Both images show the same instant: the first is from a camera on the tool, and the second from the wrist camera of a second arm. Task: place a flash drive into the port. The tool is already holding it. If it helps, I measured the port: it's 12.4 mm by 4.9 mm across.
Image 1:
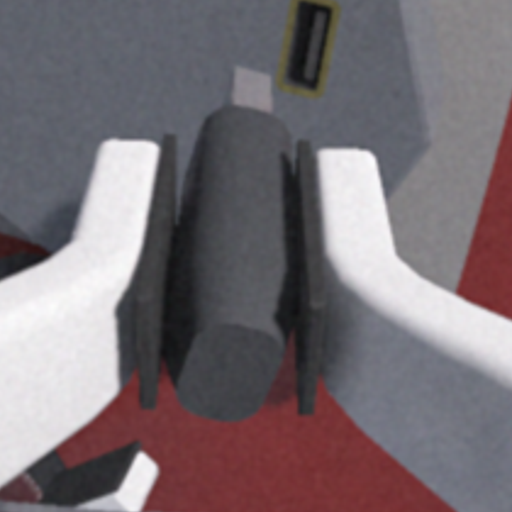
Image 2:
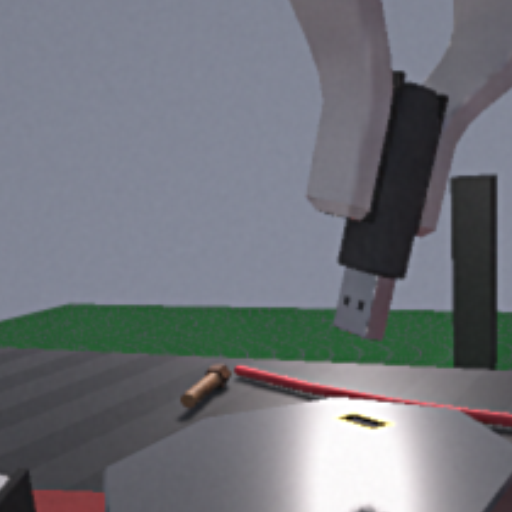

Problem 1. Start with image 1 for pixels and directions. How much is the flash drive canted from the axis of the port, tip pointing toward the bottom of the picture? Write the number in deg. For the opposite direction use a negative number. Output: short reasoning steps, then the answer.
Tip at x=238, y=113
30 mm back along its center line: x=232, y=263
If it were straight, that would be at x=147, y=216
The difference has a component of 44.4 px toward the bottom of the picture
At about 9.81 px/mm, that's 44.4 / 9.81 = 4.5 mm
Its tail end leans asin(4.5 / 30) = 9° that way, so its tip points toward the top of the picture
So: -9

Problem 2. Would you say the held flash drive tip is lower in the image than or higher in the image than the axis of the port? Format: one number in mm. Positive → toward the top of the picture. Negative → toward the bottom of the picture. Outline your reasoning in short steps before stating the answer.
Tip at x=238, y=113, port at x=307, y=46
Gap along the axis ≈ 20.0 mm
Pushed straight in, it lands at x=277, y=68
Its miss has a component of 24.8 px toward the bottom of the picture
Scale that way ≈ 7.01 px/mm
Offset = 24.8 / 7.01 = 3.5 mm
So: -3.5

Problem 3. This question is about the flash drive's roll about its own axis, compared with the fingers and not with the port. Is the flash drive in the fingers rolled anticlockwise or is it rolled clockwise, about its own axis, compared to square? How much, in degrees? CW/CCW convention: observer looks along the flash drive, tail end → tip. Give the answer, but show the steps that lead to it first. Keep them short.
Across its tip, its midline runs from x=220, y=108 to x=256, y=118
Square in the fingers, that would run from x=219, y=112 to x=257, y=114
So it's rolled about 15° clockwise
So: clockwise, 15°

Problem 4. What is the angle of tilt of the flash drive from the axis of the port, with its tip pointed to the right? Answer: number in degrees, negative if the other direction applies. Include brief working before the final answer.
Tip at x=238, y=113
30 mm back along its center line: x=232, y=263
If it were straight, that would be at x=147, y=216
The difference has a component of 78.9 px to the right
At about 10.46 px/mm, that's 78.9 / 10.46 = 7.5 mm
Its tail end leans asin(7.5 / 30) = 14° that way, so its tip points to the left
So: -14

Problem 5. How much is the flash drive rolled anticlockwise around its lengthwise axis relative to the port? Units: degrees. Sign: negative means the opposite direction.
-9

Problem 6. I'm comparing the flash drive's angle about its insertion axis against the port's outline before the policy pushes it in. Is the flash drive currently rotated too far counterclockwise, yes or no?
No.

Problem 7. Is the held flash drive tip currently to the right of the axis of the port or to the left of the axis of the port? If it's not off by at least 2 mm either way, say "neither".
left

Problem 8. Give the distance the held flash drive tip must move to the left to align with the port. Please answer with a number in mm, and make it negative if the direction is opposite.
-4.2
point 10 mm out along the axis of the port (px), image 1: x=291, y=65
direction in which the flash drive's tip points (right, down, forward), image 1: [-0.01, -0.47, 0.88]
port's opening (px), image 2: x=363, y=421
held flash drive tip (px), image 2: x=357, y=333
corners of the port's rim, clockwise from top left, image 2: x=335, y=418, x=353, y=412, x=391, y=424, x=373, y=430
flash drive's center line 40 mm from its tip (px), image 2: x=403, y=117
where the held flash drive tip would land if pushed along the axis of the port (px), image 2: x=363, y=429
